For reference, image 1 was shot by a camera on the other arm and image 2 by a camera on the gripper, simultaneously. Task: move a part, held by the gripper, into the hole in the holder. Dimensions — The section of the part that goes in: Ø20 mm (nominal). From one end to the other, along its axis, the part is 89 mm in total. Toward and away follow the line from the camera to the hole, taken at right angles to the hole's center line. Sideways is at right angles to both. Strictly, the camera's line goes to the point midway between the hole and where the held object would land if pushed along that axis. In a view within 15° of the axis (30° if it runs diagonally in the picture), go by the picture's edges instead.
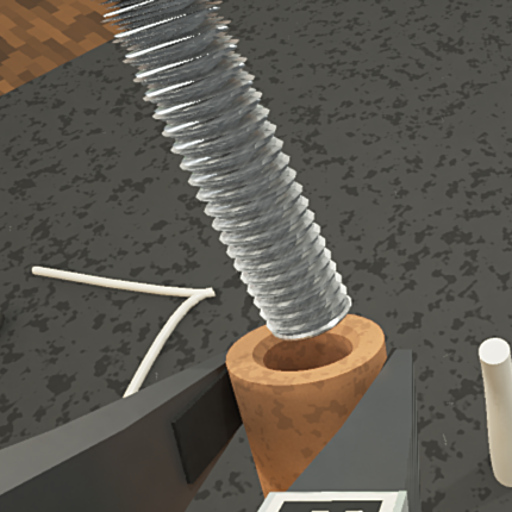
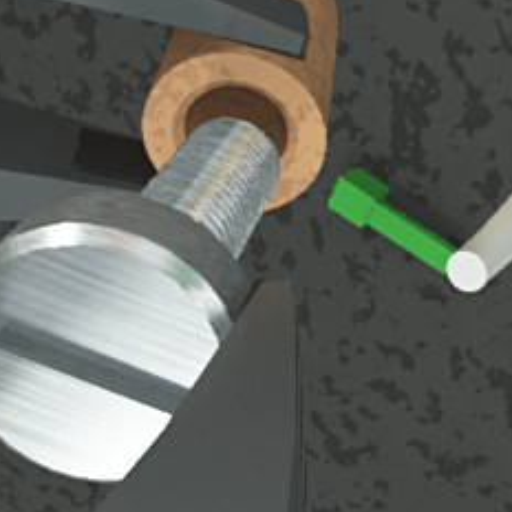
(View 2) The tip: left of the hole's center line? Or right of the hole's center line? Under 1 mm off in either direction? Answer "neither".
neither
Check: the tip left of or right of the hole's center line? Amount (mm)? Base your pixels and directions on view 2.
right, 1 mm
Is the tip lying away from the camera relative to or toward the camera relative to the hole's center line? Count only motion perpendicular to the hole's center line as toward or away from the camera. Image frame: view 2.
away
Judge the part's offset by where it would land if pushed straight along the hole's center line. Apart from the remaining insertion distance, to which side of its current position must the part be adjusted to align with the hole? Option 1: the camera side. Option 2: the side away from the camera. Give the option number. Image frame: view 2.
1
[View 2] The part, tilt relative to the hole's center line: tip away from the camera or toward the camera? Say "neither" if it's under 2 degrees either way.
away
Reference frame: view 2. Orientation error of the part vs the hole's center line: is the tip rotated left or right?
right
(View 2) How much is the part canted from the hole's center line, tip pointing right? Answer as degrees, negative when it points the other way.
+7
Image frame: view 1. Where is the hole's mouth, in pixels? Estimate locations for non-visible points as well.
[307, 345]
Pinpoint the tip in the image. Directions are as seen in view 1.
[312, 318]
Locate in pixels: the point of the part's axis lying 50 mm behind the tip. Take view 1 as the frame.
[208, 103]
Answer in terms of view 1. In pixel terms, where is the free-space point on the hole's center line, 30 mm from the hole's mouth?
[281, 224]
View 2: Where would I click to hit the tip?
[232, 163]
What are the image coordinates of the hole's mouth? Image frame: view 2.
[235, 136]
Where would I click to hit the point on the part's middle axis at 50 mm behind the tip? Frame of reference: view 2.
[169, 255]
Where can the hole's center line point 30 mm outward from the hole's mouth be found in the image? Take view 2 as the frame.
[216, 214]
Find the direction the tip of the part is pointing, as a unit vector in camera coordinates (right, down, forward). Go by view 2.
[-0.02, -0.40, 0.92]
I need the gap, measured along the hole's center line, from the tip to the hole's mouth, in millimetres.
7 mm
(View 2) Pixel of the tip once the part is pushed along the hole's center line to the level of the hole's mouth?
[236, 147]
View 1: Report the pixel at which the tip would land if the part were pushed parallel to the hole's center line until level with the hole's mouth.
[317, 343]
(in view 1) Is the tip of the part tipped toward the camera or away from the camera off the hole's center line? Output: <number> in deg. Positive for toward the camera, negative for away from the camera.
-4
